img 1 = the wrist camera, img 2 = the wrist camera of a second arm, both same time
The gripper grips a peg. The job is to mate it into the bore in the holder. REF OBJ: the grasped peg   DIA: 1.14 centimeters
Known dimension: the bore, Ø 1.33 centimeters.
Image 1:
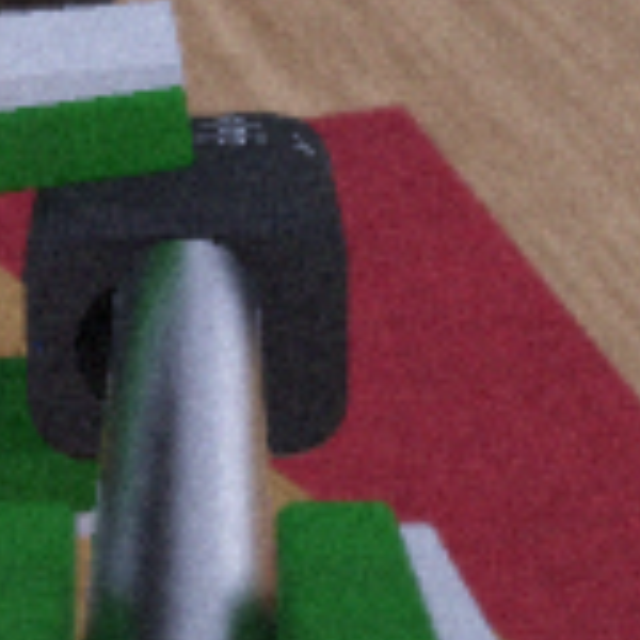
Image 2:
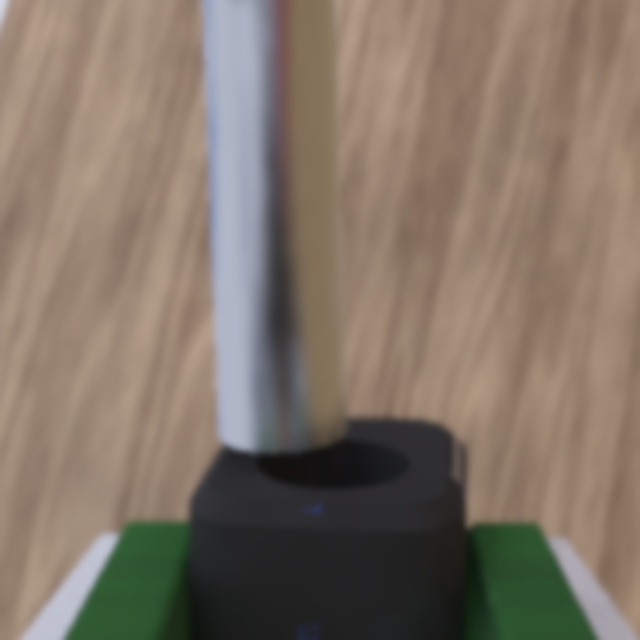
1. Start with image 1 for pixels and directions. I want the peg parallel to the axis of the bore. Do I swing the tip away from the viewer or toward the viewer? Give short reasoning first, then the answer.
If it were straight, the peg would be seen about 29° from end-on
It's seen about 27° from end-on
Its rear end leans 29 - 27 = 2° toward the viewer, so its tip points away from the viewer
Answer: Toward
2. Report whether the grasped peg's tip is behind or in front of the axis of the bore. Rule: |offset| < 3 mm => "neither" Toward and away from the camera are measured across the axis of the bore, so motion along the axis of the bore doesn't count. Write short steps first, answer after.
Image 1: tip at (187, 305), bore at (157, 347)
Image 2: tip at (283, 430), bore at (333, 462)
Let g be the gap along the axis, d the offset away from image 1's camera, and s the offset to the right in image 1
s ≈ 2.3 mm
In image 1 it looks -3.2 mm out along the axis: 0.5 g + 0.87 d - 0.01 s = -3.2
In image 2 it looks 2.8 mm out along the axis: 0.95 g - 0.04 d + 0.32 s = 2.8
Solving: g = 2.0 mm, d = -4.8 mm
Answer: In front
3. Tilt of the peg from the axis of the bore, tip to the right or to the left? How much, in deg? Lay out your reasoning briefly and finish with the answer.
Tip at (187, 305)
30 mm back along its center line: (182, 523)
If it were straight, that would be at (190, 535)
The difference has a component of 7.6 px to the left
At about 15.64 px/mm, that's 7.6 / 15.64 = 0.5 mm
Its rear end leans asin(0.5 / 30) = 1° that way, so its tip points to the right
Answer: 1° right
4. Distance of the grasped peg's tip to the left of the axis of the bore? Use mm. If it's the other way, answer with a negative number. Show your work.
Tip at (187, 305), bore at (157, 347)
Gap along the axis ≈ 1.9 mm
Pushed straight in, it lands at (187, 293)
Its miss has a component of 29.2 px to the right
Scale that way ≈ 12.47 px/mm
Offset = 29.2 / 12.47 = 2.3 mm
Answer: -2.3
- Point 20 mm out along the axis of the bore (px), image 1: (155, 491)
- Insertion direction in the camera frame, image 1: [-0.02, -0.29, 0.96]
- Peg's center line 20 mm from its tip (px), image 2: (276, 208)
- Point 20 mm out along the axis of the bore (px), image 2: (334, 235)
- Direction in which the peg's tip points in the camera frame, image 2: [0.02, 0.99, 0.11]
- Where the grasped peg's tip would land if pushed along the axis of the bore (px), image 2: (283, 452)
